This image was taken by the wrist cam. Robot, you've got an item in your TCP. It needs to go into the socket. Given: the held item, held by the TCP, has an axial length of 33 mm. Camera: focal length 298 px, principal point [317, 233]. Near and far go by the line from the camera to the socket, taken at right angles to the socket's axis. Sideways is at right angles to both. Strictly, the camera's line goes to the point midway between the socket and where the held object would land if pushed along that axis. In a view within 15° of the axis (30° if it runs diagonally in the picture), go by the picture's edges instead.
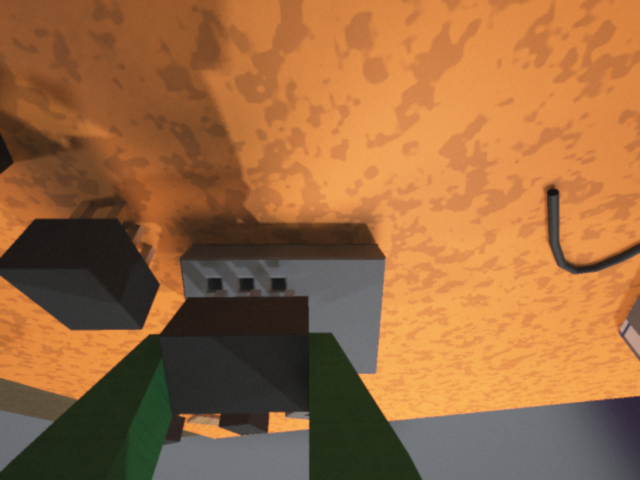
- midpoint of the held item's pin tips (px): [257, 308]
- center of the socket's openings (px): [247, 298]
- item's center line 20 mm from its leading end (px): [247, 344]
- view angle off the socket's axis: 31°
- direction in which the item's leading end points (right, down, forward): [-0.04, -0.29, 0.96]
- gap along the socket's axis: 6.7 mm
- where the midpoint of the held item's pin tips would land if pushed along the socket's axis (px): [260, 299]
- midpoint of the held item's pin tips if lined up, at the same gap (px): [243, 307]
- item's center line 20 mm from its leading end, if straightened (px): [246, 344]

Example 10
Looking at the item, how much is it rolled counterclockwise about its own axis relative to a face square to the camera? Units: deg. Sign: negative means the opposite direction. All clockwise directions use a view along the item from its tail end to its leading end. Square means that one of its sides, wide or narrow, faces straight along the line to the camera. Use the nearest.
17

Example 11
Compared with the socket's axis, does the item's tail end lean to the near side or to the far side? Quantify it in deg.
0°
